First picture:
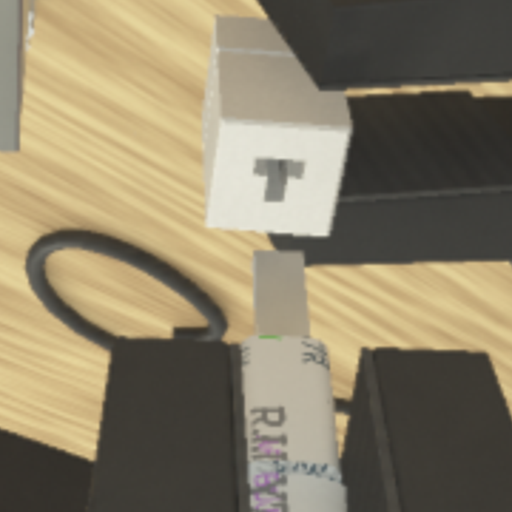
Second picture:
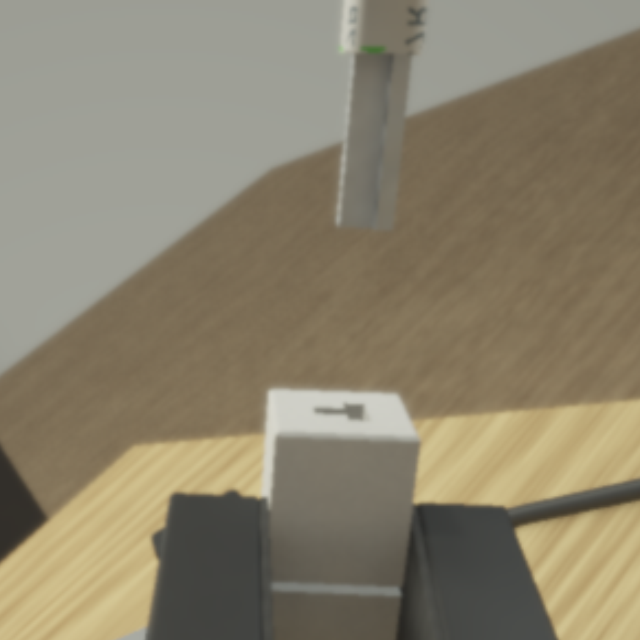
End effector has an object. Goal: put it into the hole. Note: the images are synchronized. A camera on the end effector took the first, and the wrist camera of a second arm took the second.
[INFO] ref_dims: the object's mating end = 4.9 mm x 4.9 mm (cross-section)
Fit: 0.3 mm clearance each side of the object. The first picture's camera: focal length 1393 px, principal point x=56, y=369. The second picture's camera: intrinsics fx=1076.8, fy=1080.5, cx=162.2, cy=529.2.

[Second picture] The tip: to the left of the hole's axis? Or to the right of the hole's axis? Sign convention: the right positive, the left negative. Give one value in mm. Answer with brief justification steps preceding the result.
Tip at x=362, y=226, hole at x=340, y=411
Gap along the axis ≈ 18.1 mm
Pushed straight in, it lands at x=345, y=407
Its miss has a component of 3.9 px to the right
Scale that way ≈ 9.89 px/mm
Offset = 3.9 / 9.89 = 0.4 mm
=> +0.4
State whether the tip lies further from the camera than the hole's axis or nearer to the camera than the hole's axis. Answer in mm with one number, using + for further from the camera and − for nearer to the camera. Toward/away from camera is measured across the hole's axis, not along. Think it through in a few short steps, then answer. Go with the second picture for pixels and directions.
The second picture: tip at x=362, y=226, hole at x=340, y=411
The first picture: tip at x=275, y=270, hole at x=276, y=180
Let g be the gap along the axis, d the offset away from the second picture's camera, and s the offset to the right in the second picture
s ≈ 0.4 mm
In the second picture it looks 17.6 mm out along the axis: 0.95 g + 0.31 d = 17.6
In the first picture it looks -1.1 mm across the axis (right is positive): -0.93 d + 0.37 s = -1.1
Solving: g = 18.1 mm, d = 1.3 mm
=> +1.3
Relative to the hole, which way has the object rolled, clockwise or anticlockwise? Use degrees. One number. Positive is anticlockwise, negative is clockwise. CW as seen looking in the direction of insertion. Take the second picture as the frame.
+3
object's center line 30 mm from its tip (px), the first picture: x=288, y=476
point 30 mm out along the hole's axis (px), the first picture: x=295, y=349
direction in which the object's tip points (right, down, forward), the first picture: [0.09, -0.63, 0.78]
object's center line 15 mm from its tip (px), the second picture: x=379, y=55
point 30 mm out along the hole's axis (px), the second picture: x=371, y=92
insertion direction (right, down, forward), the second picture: [-0.02, 0.91, 0.42]
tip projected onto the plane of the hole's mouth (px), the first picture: x=266, y=175
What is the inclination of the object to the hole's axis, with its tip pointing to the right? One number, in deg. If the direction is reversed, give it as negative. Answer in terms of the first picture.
+1
